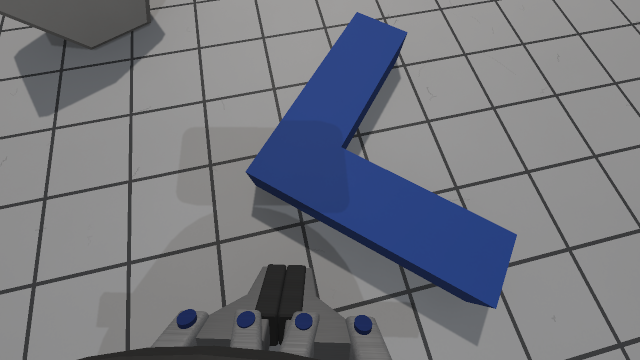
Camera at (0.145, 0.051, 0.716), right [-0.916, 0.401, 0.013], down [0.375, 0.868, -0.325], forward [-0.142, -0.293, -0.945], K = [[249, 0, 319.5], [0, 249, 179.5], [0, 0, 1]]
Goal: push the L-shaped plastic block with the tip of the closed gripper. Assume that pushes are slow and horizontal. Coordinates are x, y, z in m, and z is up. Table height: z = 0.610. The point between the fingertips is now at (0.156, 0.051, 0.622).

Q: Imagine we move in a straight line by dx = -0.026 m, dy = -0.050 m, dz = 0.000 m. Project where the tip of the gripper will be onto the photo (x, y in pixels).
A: (301, 135)

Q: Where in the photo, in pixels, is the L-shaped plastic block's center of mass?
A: (360, 151)

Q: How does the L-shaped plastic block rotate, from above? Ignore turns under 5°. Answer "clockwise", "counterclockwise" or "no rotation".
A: clockwise
